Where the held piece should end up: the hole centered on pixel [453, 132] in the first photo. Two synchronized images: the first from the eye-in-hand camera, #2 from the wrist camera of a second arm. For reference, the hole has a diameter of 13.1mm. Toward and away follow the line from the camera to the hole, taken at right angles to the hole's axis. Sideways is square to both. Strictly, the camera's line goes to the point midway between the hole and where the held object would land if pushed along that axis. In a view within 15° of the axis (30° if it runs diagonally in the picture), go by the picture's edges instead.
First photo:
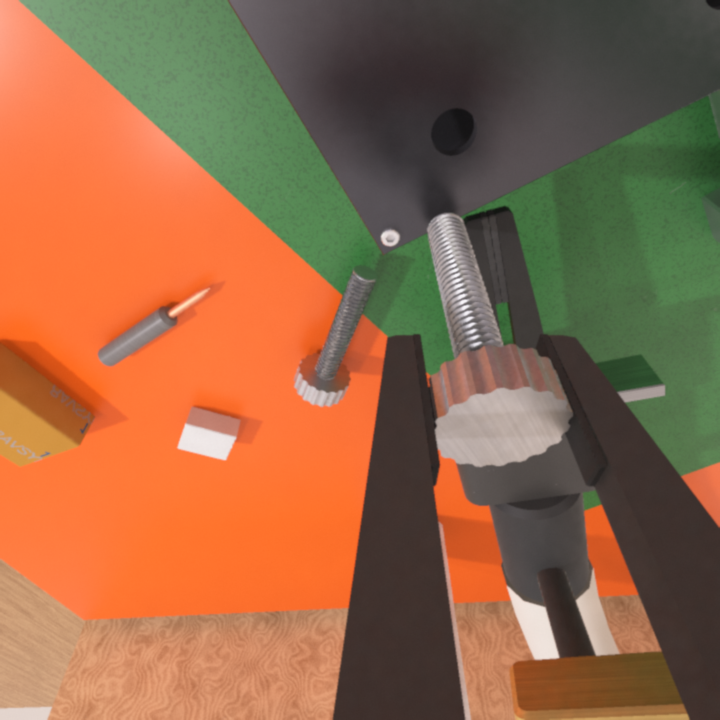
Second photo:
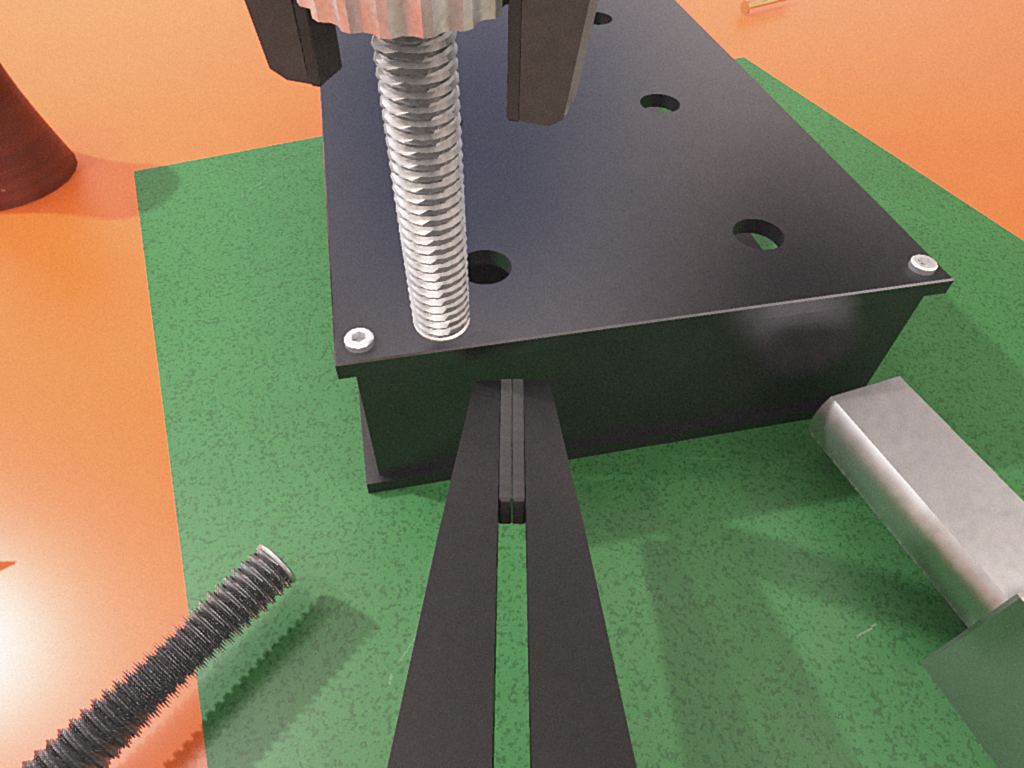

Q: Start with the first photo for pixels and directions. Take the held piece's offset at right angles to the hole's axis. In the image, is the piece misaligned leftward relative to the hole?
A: Yes

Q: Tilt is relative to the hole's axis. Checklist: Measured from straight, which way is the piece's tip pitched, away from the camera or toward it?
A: The tip is pitched 5° toward the camera.

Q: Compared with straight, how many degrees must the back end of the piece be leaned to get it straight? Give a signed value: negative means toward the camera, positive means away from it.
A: -5°

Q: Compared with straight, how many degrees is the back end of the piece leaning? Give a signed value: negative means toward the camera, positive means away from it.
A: +5°

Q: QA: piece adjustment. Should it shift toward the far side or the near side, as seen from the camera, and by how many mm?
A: Near side, 24.4 mm

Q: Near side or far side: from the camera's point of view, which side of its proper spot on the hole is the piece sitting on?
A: Far side
